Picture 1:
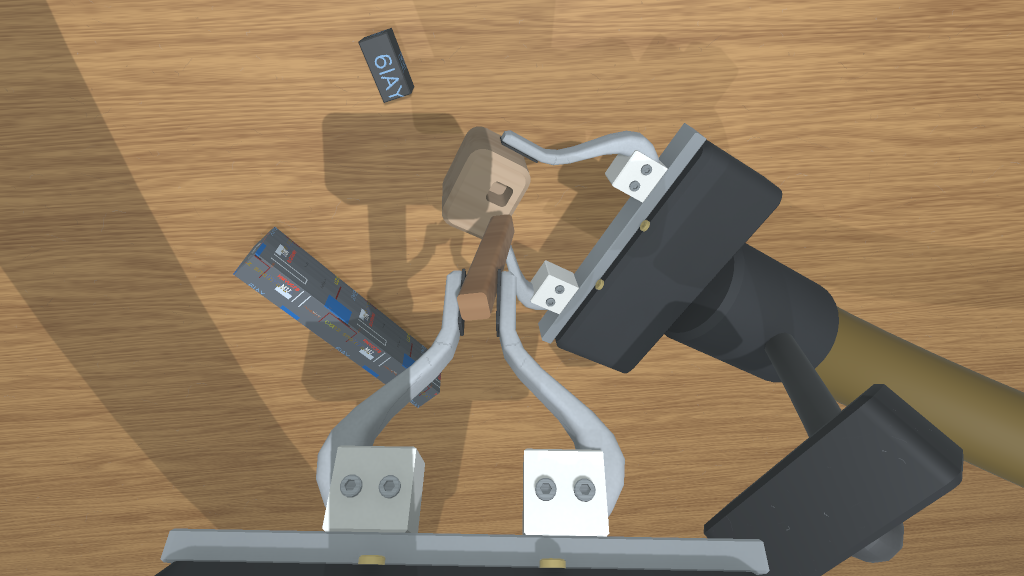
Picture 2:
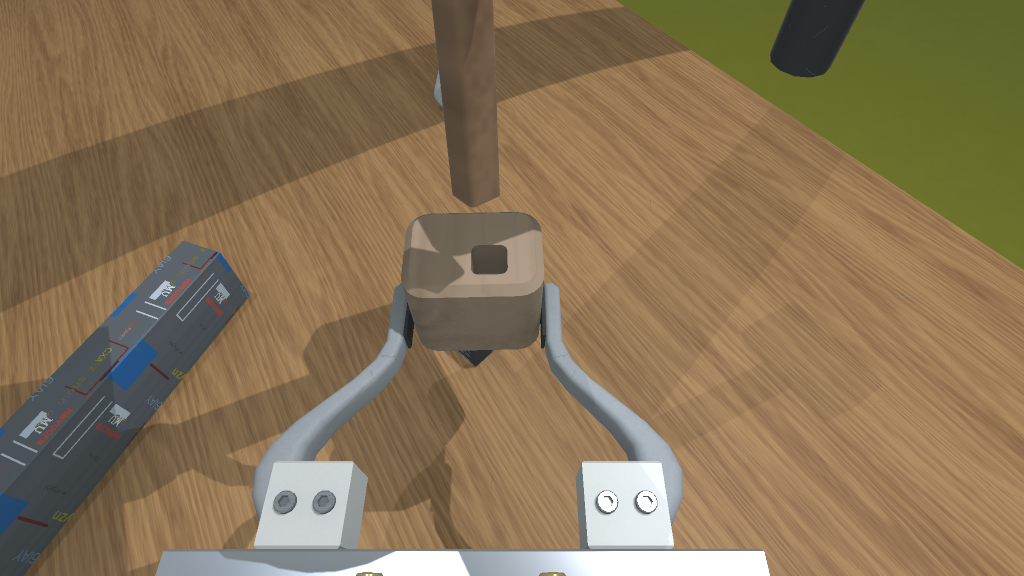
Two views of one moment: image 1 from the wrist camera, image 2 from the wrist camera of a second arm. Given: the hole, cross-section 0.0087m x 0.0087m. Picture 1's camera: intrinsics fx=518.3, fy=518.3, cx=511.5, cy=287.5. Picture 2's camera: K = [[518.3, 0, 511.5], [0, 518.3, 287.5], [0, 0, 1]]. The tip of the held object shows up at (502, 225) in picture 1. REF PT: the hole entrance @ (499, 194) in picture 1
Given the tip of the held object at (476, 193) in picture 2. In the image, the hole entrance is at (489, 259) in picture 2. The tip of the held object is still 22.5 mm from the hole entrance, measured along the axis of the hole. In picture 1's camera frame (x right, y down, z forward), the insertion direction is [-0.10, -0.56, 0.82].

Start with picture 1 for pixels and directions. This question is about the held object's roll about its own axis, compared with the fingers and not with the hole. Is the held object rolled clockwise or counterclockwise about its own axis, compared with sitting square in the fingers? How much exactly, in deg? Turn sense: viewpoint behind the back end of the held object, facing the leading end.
counterclockwise, 10 degrees
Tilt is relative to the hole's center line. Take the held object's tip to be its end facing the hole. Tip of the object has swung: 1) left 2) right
2
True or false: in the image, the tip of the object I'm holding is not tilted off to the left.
True
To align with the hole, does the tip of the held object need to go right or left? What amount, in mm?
right, 1.1 mm
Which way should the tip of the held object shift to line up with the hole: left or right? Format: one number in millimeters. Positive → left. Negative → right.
-1.1
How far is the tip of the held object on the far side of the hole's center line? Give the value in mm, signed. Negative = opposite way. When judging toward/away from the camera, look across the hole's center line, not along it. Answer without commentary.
+1.5
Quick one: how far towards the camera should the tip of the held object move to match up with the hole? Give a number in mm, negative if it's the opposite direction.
+1.5
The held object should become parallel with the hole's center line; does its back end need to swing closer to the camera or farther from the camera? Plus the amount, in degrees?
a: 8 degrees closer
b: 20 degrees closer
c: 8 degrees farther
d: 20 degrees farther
c
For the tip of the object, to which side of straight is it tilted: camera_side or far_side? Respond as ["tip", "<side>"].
["tip", "far_side"]
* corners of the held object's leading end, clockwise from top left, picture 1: (489, 216), (511, 213), (515, 234), (493, 237)
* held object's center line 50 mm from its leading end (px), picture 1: (478, 294)
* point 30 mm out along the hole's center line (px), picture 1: (506, 231)
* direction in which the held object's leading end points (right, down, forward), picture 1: [0.11, -0.47, 0.88]
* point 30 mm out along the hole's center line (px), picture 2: (483, 165)
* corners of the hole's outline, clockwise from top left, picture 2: (471, 245), (507, 244), (507, 274), (470, 274)
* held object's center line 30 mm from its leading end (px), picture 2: (464, 35)
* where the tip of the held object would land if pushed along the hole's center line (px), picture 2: (481, 259)
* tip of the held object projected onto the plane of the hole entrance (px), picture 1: (497, 198)
